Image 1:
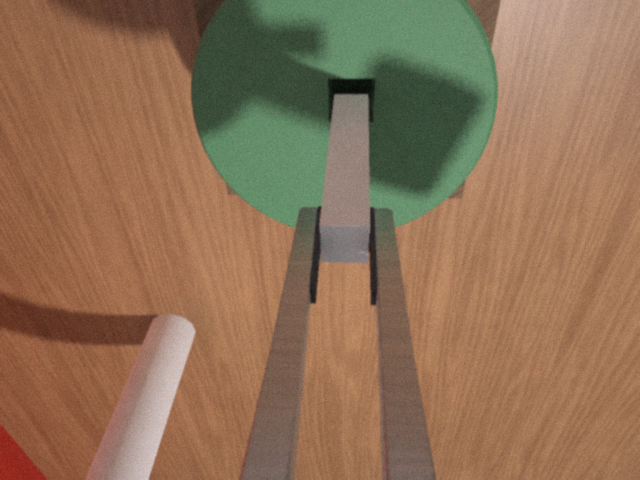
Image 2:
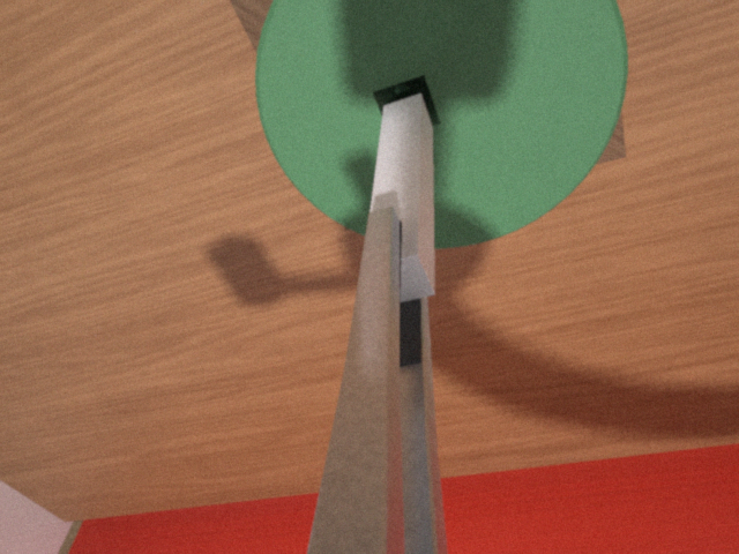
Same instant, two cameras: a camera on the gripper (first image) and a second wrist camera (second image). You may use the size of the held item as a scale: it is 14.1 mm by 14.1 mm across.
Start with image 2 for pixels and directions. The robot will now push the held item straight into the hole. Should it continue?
Yes. It's lined up and straight, so push it straight in.

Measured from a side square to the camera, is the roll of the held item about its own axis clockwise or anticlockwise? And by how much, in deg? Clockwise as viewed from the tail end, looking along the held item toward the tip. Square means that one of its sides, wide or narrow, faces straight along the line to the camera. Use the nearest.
21.6 degrees anticlockwise
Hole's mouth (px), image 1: (351, 100)
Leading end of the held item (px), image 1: (351, 110)
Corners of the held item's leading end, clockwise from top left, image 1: (334, 94), (368, 94), (366, 125), (334, 125)
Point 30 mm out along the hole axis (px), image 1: (350, 132)
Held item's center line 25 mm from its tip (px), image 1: (349, 138)
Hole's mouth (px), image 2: (406, 108)
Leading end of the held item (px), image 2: (408, 116)
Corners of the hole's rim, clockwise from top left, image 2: (372, 92), (424, 74), (440, 123), (390, 138)
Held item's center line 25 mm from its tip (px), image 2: (406, 151)
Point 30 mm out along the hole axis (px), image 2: (403, 147)
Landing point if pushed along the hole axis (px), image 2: (409, 107)
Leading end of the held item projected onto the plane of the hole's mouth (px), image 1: (351, 102)
